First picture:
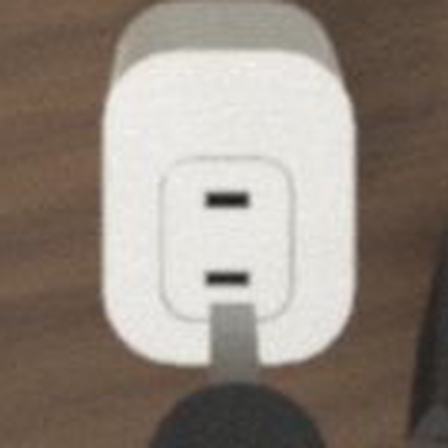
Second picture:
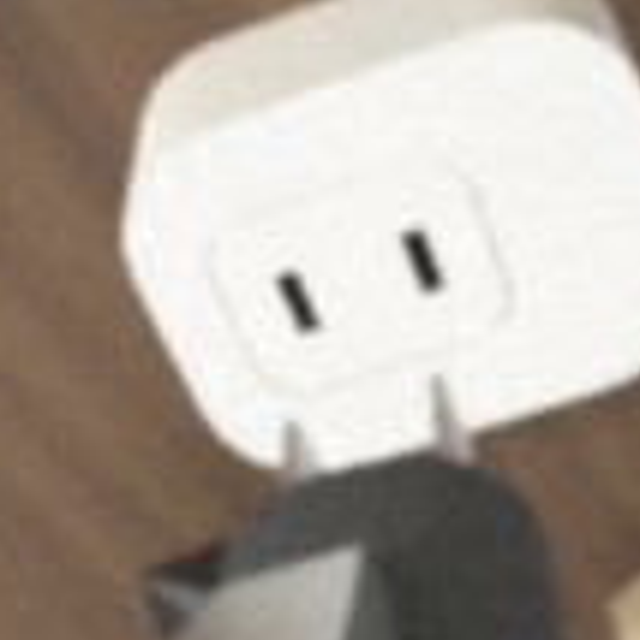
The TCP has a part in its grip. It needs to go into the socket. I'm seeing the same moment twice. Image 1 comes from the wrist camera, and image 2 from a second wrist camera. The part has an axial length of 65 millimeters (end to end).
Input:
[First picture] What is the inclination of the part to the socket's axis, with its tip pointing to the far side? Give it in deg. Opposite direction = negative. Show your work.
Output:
Tip at (231, 351)
10 mm back along its center line: (234, 414)
If it were straight, that would be at (234, 414)
The difference has a component of 0.0 px to the near side
At about 8.1 px/mm, that's 0.0 / 8.1 = 0.0 mm
Its tail end leans asin(0.0 / 10) = 0° that way
Answer: 0
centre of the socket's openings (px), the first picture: (226, 239)
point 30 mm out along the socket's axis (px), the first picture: (233, 391)
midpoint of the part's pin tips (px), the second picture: (374, 422)
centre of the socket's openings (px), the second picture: (360, 282)
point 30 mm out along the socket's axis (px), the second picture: (371, 465)
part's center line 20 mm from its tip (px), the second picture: (384, 574)
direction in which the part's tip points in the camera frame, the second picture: [0.00, -0.59, 0.81]
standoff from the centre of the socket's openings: 24.2 mm
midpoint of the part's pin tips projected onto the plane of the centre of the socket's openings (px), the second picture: (365, 279)
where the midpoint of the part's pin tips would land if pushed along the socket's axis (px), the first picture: (226, 235)
